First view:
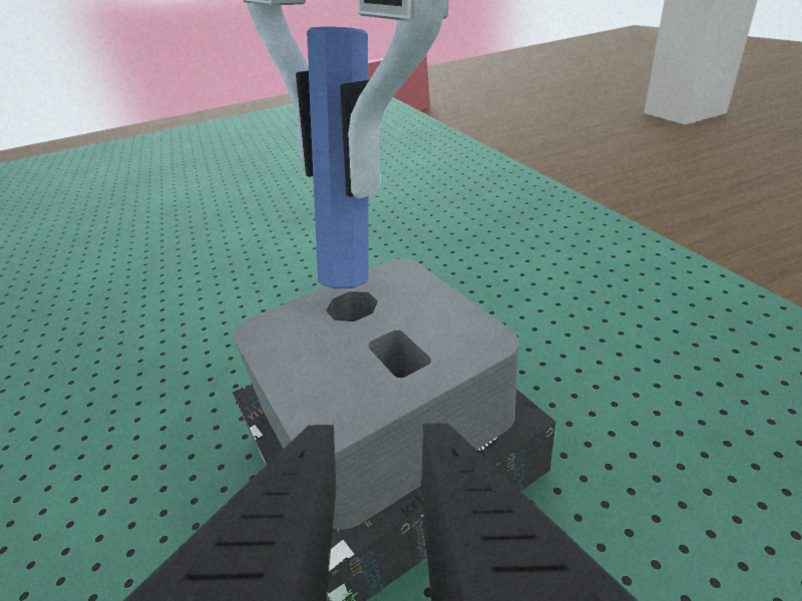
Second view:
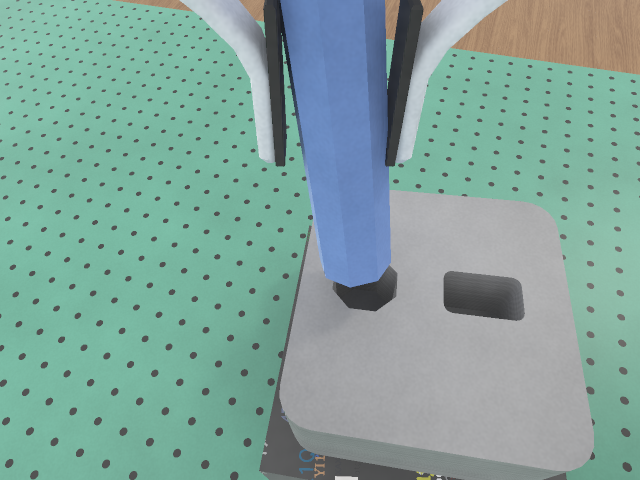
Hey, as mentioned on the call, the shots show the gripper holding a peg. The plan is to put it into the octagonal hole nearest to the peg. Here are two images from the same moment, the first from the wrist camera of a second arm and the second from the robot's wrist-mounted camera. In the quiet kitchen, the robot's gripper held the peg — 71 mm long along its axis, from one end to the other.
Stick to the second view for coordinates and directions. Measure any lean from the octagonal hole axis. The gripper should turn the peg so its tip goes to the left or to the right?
So the tip goes to the left.
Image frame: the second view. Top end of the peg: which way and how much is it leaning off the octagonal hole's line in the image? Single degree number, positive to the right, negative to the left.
-6°
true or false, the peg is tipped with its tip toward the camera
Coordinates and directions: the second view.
true
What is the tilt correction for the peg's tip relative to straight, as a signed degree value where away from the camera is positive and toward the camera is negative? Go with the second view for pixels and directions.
+13°
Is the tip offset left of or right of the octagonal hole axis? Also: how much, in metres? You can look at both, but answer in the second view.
Left, 0.0028 m
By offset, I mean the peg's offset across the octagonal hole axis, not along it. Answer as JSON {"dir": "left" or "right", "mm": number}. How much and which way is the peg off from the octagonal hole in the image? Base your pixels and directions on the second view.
{"dir": "left", "mm": 2.8}
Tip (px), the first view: (342, 280)
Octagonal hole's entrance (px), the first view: (352, 305)
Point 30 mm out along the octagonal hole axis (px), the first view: (335, 223)
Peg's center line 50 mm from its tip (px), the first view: (339, 114)
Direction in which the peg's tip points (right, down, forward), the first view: [-0.03, 0.92, 0.39]
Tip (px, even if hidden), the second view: (355, 263)
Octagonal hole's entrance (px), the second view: (365, 281)
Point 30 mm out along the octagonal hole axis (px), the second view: (371, 209)
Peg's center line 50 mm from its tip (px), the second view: (334, 53)
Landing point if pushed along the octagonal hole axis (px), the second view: (354, 280)
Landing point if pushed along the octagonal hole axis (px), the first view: (347, 302)
